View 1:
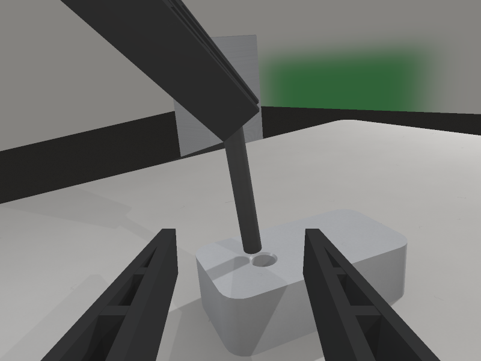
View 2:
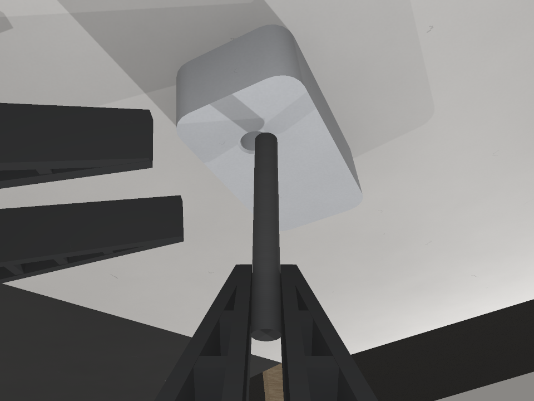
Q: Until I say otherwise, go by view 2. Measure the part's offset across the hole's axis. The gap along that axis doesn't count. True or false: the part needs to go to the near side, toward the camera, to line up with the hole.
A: False

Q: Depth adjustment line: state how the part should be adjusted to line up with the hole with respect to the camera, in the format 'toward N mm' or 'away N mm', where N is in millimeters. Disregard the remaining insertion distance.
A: away 3.7 mm

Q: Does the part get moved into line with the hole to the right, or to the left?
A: left

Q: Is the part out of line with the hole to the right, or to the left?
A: right

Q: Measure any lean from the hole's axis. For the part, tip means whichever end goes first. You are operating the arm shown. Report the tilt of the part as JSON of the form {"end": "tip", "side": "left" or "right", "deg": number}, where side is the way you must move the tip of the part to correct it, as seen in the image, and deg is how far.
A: {"end": "tip", "side": "left", "deg": 5.6}

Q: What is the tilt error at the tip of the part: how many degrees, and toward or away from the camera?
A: 4.5° away from the camera
